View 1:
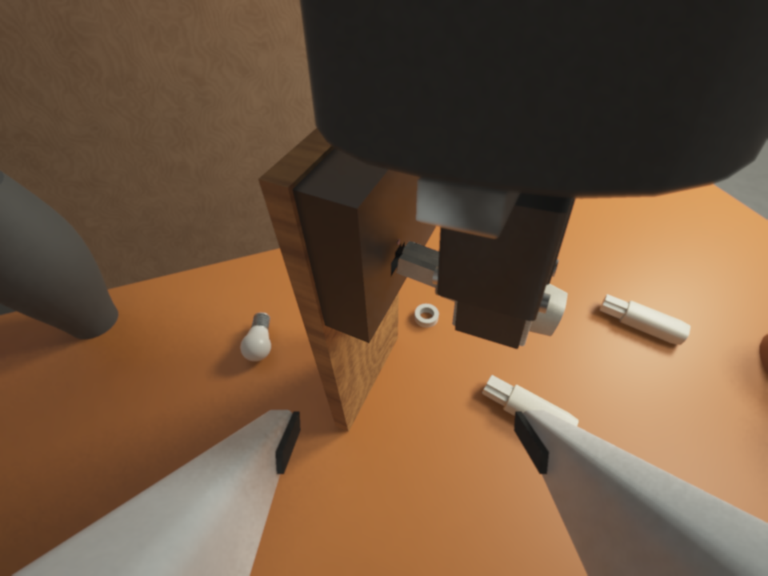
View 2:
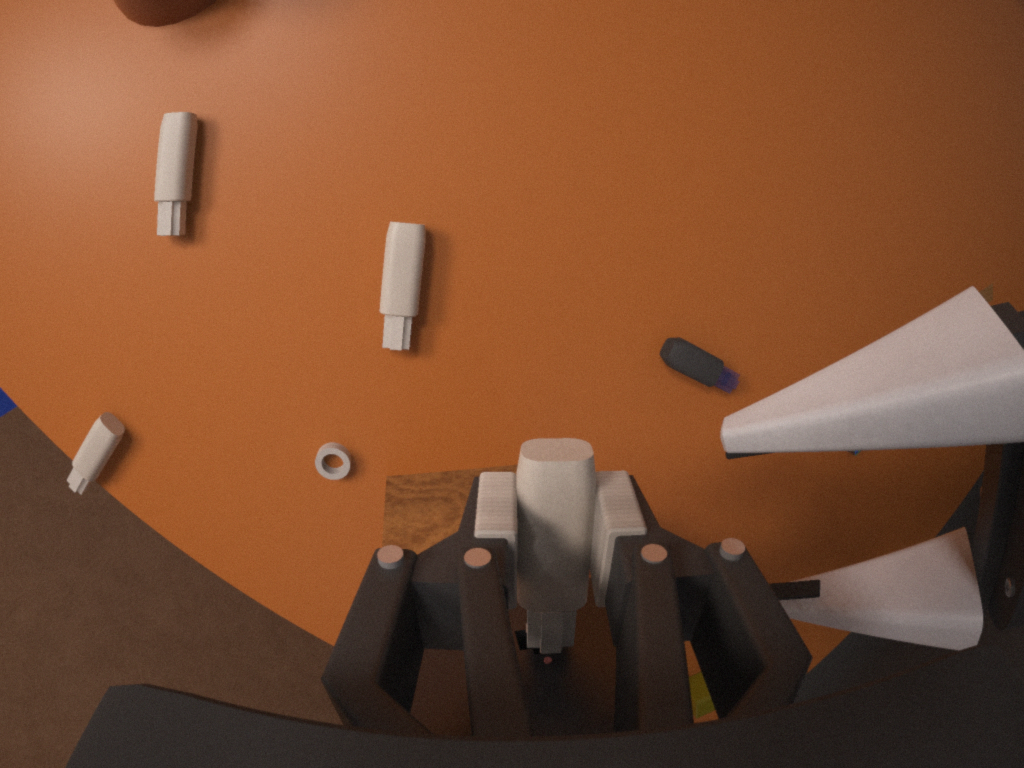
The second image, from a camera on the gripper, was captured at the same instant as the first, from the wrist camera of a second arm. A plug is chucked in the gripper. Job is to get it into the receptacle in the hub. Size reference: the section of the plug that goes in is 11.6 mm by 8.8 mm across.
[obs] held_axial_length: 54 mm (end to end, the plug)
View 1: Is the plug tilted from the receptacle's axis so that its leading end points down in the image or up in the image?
Up
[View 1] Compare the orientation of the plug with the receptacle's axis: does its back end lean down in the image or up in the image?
Down
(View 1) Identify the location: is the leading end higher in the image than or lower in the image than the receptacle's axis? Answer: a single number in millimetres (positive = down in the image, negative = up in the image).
-1.4
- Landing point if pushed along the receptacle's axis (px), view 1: (396,254)
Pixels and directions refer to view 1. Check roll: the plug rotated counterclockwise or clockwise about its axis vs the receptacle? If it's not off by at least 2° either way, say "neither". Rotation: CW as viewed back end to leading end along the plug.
Clockwise
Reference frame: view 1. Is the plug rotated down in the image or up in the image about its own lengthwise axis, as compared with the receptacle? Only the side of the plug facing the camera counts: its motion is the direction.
Up
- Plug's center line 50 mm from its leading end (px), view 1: (546,309)
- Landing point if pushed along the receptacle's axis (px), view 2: (549,646)
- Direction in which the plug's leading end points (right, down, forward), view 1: [-0.90, -0.36, 0.26]
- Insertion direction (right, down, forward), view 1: [-0.90, -0.32, 0.29]
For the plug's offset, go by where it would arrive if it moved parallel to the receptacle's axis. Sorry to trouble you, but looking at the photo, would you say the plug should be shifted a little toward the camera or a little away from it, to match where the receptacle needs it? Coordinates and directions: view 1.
away
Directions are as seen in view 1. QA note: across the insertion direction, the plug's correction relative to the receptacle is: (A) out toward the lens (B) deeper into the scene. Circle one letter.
B
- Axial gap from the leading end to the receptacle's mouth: 3.1 mm
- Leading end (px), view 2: (549,638)
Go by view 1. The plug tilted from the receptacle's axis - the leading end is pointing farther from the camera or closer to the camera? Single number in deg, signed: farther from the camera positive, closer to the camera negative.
-1.1
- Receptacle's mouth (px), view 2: (540,637)
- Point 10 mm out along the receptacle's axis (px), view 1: (423,267)
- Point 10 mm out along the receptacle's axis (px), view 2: (540,611)
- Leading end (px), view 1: (404,256)
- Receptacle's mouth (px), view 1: (397,259)
